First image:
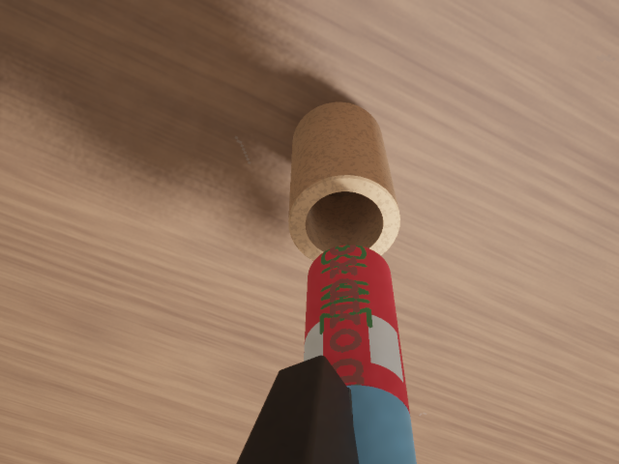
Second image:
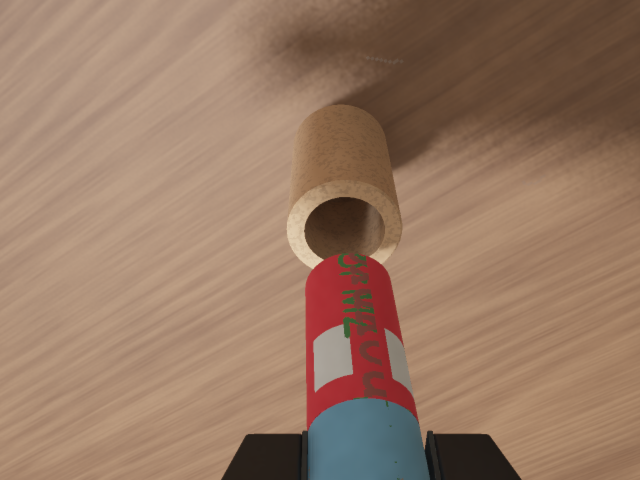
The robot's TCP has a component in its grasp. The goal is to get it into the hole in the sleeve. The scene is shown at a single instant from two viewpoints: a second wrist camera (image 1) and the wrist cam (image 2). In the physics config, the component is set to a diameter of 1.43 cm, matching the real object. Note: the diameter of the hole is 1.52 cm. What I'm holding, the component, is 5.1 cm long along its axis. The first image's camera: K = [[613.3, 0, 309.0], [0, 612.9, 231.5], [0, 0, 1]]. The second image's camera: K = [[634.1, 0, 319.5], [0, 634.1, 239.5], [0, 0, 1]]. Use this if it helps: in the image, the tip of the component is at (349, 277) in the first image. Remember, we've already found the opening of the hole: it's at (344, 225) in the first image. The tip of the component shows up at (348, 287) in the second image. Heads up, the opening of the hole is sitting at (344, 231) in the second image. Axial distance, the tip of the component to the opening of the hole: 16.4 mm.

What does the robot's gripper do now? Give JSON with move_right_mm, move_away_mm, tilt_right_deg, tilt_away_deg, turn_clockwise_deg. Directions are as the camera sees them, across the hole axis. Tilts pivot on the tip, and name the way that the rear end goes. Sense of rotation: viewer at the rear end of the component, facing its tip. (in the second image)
{"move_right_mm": -0.1, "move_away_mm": -0.1, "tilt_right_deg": -2, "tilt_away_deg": 1, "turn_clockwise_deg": 0}
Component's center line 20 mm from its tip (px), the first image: (352, 362)
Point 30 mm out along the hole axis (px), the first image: (353, 333)
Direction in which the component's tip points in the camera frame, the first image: [0.03, -0.55, 0.83]
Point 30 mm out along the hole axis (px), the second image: (351, 344)
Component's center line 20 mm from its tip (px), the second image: (357, 374)
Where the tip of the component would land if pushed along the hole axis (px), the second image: (344, 232)
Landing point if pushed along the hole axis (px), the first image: (344, 224)
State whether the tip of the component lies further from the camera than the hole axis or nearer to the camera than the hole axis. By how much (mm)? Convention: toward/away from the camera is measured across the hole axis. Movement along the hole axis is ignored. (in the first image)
0 mm
